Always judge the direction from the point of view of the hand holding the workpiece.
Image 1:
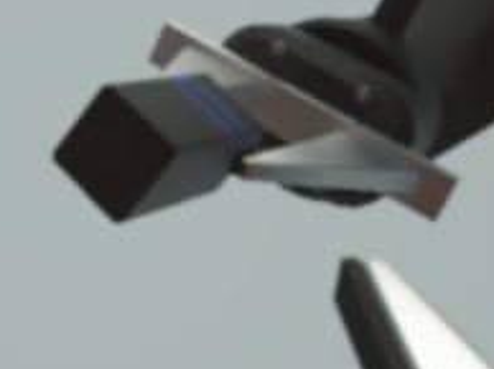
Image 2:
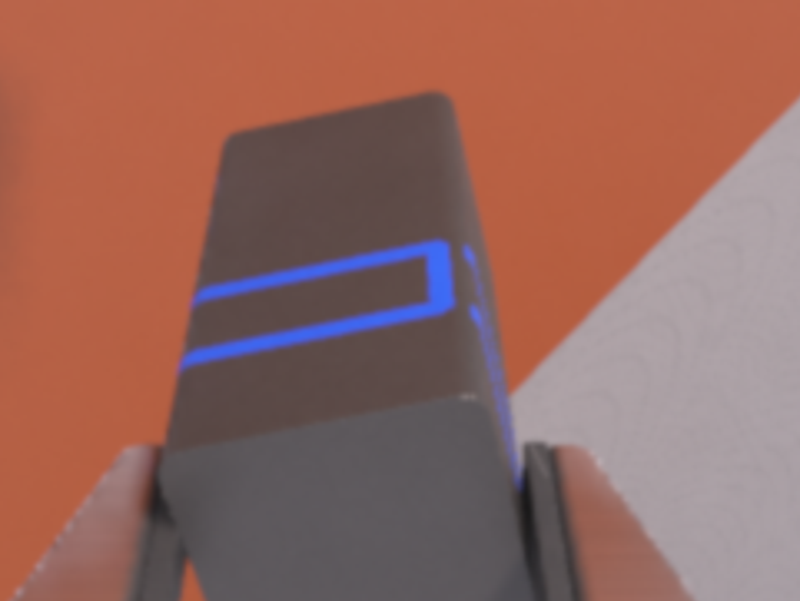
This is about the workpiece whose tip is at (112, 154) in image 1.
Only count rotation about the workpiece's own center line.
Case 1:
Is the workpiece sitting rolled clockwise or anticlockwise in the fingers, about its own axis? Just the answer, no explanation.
Anticlockwise
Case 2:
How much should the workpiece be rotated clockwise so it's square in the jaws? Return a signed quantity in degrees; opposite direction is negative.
14
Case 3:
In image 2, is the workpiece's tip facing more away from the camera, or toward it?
Away
